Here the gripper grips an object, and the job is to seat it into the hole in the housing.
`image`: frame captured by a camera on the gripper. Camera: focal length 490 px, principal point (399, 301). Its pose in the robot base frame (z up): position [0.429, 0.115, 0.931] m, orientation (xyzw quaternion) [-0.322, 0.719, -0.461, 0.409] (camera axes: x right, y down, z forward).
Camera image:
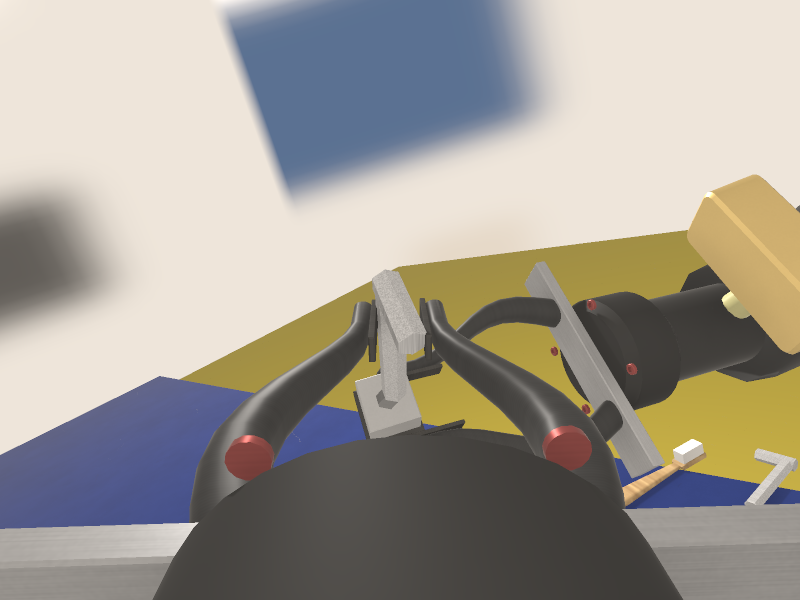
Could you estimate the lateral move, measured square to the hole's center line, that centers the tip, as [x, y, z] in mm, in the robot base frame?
[2.5, 1.2, 2.3]

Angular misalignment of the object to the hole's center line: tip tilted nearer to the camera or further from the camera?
nearer

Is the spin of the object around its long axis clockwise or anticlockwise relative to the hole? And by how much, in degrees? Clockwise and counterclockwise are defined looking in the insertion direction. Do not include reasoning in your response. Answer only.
1 deg anticlockwise

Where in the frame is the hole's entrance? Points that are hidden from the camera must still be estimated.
(387, 398)

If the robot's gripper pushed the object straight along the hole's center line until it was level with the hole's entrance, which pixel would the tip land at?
(394, 403)

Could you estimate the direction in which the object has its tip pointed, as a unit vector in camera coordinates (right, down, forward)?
[0.01, 0.66, 0.75]

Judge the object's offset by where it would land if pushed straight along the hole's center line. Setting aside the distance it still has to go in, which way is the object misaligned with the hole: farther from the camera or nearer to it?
Nearer

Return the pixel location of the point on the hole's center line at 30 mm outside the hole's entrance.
(385, 366)

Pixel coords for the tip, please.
(394, 392)

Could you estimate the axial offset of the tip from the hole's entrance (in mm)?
12

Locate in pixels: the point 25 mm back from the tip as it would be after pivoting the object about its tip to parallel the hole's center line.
(393, 364)

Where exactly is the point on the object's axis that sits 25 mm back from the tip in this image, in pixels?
(392, 354)
